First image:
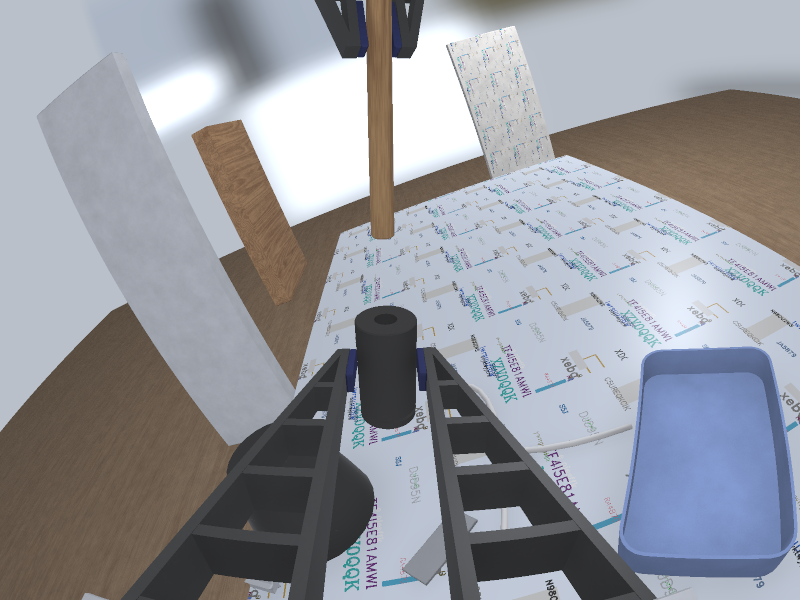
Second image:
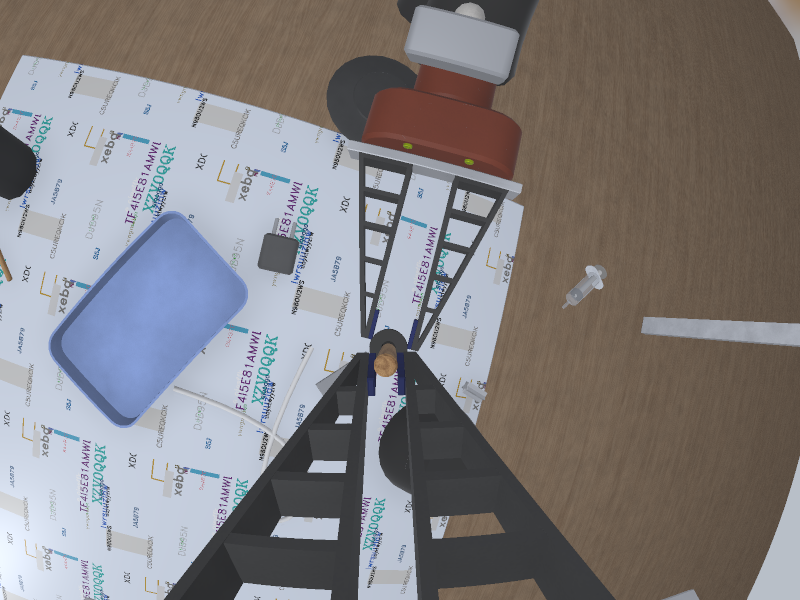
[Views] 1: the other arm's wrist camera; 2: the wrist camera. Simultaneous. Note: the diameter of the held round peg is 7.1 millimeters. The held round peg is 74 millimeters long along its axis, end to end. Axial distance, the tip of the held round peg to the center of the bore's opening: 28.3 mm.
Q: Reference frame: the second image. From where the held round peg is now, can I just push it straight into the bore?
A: Yes. It's lined up and straight, so slide it straight in.
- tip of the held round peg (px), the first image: (382, 236)
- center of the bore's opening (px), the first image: (385, 319)
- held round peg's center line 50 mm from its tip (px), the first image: (379, 68)
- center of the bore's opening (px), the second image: (388, 348)
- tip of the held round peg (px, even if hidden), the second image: (388, 351)
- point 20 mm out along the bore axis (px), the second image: (388, 350)
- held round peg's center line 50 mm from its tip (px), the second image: (386, 359)
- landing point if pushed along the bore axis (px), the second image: (388, 348)
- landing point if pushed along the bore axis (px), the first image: (384, 319)
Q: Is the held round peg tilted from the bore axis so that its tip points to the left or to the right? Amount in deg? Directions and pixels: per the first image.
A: right, 0.1 degrees
